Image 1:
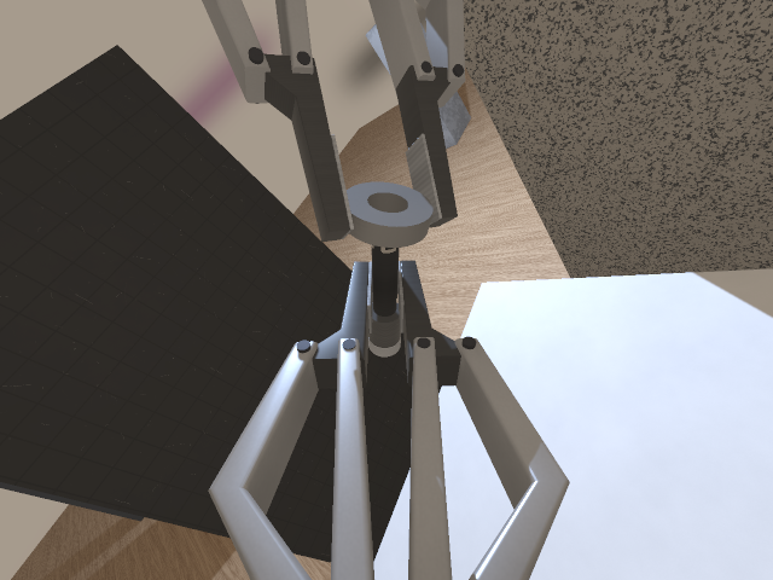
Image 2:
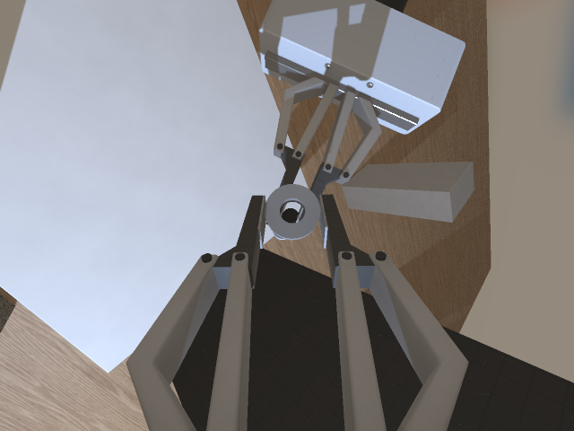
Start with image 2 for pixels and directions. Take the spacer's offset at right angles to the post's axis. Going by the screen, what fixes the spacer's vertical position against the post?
Bring it lower
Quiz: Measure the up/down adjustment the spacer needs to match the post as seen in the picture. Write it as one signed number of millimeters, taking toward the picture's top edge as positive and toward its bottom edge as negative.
-1.4 mm
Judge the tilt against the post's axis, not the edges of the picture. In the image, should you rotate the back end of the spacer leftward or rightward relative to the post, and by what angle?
Rightward, 7°
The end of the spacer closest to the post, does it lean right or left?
It leans right.
